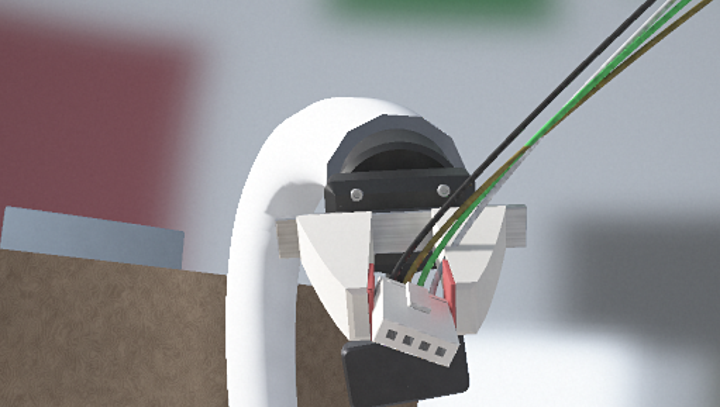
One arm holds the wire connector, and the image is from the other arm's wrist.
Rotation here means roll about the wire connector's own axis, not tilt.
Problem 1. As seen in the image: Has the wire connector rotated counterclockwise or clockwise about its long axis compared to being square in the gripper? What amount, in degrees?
25° clockwise
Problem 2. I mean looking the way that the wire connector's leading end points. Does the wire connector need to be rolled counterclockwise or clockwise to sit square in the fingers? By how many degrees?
25° clockwise
